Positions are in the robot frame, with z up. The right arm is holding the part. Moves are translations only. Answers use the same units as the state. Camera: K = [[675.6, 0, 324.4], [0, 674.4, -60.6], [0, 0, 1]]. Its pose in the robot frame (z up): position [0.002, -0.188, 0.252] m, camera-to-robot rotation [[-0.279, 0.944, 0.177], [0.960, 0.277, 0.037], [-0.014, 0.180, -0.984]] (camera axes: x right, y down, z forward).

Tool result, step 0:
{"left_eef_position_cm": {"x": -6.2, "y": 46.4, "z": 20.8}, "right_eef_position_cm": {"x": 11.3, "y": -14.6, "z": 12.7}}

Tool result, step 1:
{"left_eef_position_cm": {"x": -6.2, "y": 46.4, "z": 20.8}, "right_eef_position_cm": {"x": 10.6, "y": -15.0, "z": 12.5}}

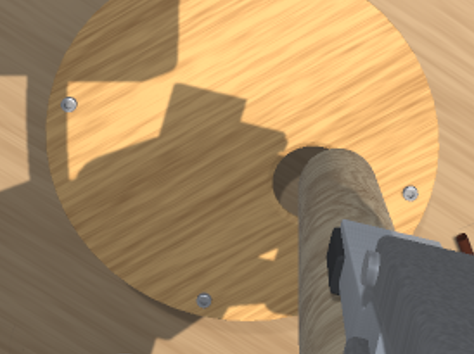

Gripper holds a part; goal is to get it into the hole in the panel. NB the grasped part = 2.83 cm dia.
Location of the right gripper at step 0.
{"x": 11.3, "y": -14.6, "z": 12.7}
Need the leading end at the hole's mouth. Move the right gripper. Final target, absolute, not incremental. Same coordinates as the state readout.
{"x": 10.9, "y": -15.8, "z": 12.2}
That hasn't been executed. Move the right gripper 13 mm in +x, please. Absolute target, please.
{"x": 11.9, "y": -15.0, "z": 12.5}
